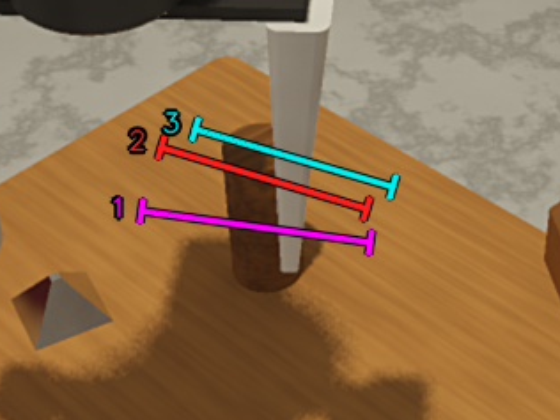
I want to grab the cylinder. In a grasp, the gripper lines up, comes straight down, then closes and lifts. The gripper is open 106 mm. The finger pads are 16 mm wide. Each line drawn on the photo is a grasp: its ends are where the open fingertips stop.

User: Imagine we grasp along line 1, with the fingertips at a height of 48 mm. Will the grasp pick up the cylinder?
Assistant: No.
